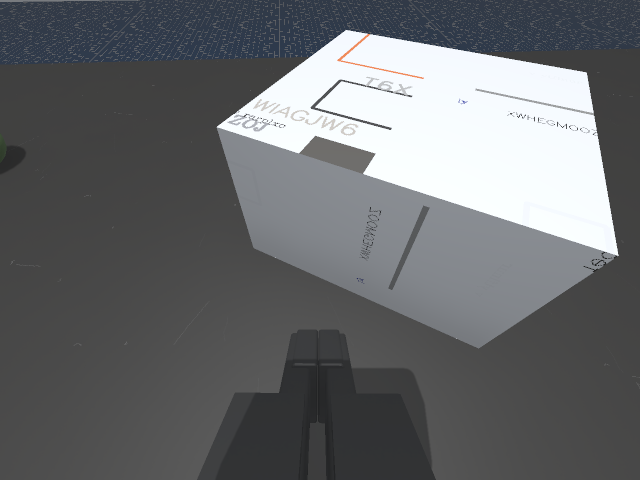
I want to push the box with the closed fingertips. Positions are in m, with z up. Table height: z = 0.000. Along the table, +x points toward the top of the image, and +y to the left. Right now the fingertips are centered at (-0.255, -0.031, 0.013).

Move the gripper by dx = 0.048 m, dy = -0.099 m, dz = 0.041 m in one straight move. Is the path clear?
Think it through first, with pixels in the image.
Path of the gripper's tip: (318, 353) to (551, 210)
Height above the table: 0.013 m to 0.054 m
After 0.042 m, a finger hits the box at (421, 279).
Answer: No

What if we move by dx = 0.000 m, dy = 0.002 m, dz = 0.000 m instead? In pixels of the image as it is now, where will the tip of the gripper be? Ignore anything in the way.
(314, 353)
